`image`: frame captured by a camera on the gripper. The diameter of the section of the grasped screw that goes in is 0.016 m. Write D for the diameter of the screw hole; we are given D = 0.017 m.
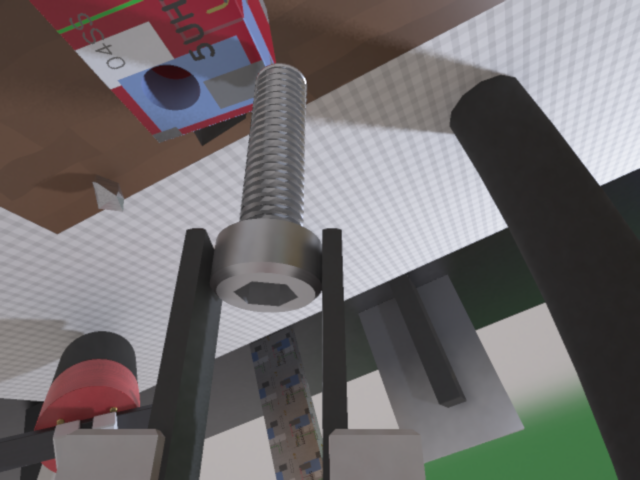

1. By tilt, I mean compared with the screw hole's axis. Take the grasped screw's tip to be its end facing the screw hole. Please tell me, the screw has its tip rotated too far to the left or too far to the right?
Too far to the right.
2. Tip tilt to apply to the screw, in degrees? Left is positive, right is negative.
+9.6°
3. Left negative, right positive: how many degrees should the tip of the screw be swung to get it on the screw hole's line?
-9.6°
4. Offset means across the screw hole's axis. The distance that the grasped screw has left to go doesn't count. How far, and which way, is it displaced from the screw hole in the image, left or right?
32.9 mm right
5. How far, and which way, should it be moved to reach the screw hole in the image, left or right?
32.9 mm left
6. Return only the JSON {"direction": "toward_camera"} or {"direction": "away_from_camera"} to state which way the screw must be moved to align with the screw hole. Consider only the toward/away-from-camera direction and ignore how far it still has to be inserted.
{"direction": "away_from_camera"}
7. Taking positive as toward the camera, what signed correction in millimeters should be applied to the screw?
-4.6 mm
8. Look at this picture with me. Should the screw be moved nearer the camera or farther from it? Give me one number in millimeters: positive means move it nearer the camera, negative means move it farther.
-4.6 mm
